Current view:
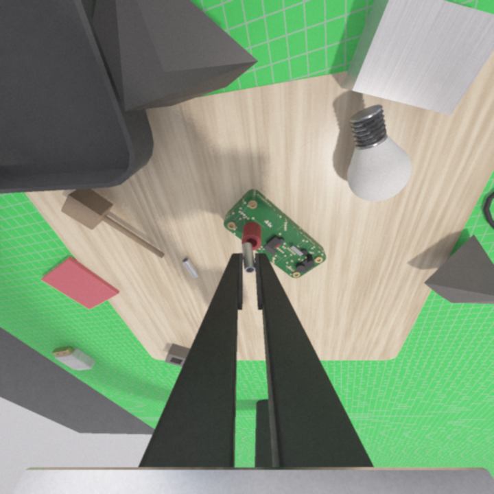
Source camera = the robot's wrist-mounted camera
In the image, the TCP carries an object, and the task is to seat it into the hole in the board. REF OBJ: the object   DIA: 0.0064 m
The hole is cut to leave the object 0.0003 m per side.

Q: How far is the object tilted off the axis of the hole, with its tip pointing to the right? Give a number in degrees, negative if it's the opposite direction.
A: -10
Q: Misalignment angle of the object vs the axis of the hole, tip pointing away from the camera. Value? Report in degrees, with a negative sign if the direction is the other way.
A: -11
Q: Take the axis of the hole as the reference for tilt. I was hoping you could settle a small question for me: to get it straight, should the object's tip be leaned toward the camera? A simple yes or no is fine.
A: No
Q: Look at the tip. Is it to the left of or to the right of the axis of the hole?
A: left
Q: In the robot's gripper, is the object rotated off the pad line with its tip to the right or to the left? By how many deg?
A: left, 5°
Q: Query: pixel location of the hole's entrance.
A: (251, 243)
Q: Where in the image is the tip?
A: (246, 246)
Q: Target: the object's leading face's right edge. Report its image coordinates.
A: (252, 245)
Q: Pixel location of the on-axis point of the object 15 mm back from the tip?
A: (249, 266)
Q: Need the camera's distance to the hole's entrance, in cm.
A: 14.0 cm
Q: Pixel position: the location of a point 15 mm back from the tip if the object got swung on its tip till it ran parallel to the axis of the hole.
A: (245, 262)
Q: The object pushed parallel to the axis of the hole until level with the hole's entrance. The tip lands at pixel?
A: (247, 243)
